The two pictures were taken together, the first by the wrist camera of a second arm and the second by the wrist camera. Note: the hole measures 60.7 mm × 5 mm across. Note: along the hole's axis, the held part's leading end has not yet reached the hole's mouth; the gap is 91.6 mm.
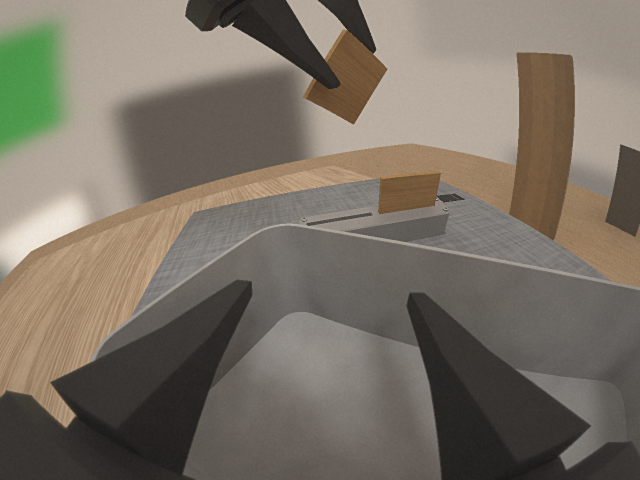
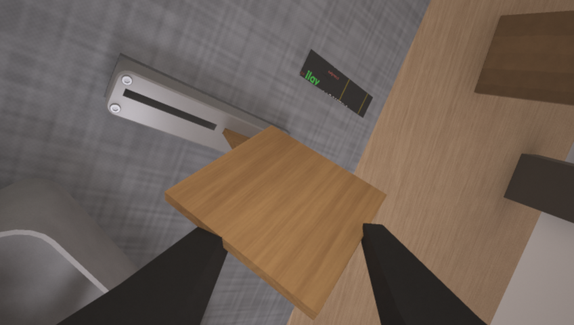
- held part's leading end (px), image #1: (330, 111)
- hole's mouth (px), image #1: (340, 219)
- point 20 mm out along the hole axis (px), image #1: (339, 200)
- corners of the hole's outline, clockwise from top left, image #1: (306, 223), (371, 212), (372, 215), (307, 226)
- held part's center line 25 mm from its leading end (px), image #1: (346, 85)
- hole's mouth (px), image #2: (174, 111)
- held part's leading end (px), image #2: (226, 156)
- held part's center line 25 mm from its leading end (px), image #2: (276, 189)
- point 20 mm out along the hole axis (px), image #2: (178, 124)
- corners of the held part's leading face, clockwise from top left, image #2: (164, 191), (271, 124), (269, 132), (164, 199)
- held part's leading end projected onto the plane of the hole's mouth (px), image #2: (187, 85)
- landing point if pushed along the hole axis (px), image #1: (335, 207)
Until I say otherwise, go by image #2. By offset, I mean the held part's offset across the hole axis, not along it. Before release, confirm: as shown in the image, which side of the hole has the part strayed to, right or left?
Right
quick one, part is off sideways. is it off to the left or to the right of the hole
to the right
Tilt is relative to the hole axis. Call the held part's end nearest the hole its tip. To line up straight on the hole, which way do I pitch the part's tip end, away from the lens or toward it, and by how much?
Away from the lens, 23.3°
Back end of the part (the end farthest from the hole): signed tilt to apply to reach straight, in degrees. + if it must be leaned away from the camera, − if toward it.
-23.3°
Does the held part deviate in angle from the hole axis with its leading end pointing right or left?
left
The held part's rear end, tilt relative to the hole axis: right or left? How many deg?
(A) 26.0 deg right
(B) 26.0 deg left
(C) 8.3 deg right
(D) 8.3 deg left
A
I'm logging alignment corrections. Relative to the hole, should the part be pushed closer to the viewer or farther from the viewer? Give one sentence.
It should be pushed farther from the viewer.
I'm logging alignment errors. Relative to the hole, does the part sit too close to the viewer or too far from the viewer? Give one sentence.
It sits too close to the viewer.
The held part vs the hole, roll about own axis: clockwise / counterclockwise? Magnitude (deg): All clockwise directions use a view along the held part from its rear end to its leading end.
29.3 deg counterclockwise
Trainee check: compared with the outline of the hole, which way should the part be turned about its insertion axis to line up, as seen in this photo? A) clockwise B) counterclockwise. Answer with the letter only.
A
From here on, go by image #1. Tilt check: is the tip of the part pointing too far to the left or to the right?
left
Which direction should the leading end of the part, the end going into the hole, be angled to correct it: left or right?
right
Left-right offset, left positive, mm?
3.4 mm
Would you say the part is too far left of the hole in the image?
Yes
